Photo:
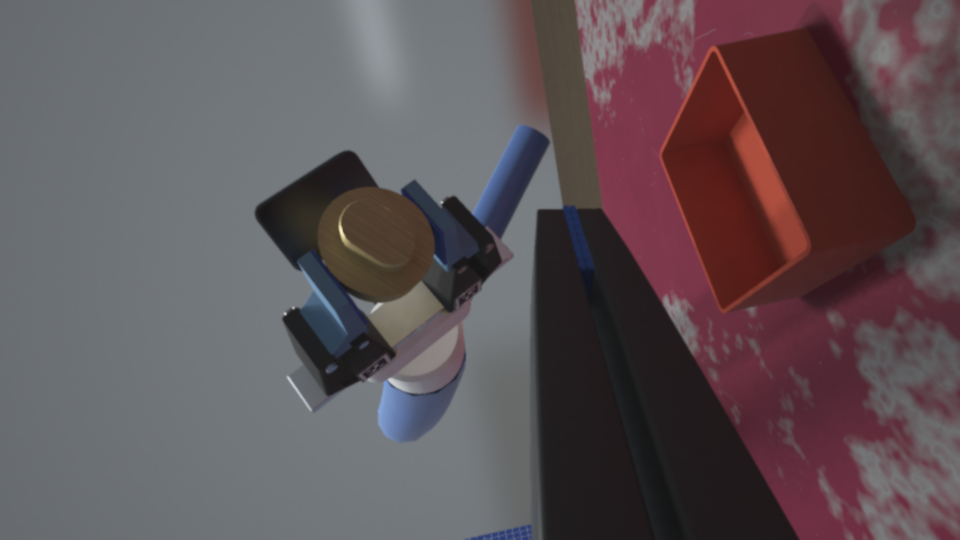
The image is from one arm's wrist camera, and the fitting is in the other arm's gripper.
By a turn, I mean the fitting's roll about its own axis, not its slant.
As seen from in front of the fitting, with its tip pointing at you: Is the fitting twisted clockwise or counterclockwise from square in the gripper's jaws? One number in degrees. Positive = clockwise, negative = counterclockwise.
-20
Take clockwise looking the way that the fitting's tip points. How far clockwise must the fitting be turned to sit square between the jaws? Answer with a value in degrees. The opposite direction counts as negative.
-20
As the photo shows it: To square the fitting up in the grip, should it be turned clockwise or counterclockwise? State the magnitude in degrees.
clockwise, 20 degrees
